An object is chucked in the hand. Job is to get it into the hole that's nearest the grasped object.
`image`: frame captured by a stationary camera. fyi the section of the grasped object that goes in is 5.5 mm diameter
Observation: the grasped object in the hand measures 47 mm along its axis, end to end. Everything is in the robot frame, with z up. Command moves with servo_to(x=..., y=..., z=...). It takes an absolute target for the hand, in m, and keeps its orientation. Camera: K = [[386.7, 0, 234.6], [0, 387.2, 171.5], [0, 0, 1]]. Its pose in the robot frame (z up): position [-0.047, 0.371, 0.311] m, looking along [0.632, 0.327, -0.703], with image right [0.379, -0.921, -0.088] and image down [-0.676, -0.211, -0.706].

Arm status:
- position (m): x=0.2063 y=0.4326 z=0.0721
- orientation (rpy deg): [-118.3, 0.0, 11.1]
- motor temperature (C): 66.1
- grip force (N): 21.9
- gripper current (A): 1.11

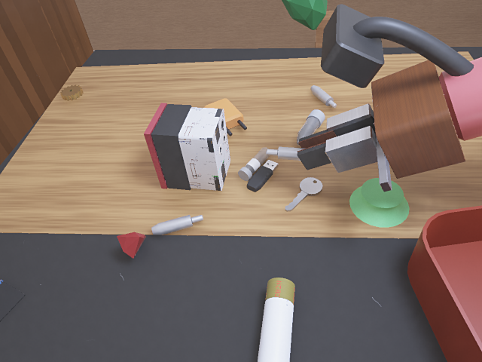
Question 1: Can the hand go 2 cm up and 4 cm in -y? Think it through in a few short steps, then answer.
Now at x=0.2063 y=0.4326 z=0.0721
Move by x=0.0000 y=-0.0400 z=0.0200
x: 0.2063 + 0.0000 = 0.2063
y: 0.4326 - 0.0400 = 0.3926
z: 0.0721 + 0.0200 = 0.0921
=> servo_to(x=0.2063, y=0.3926, z=0.0921)
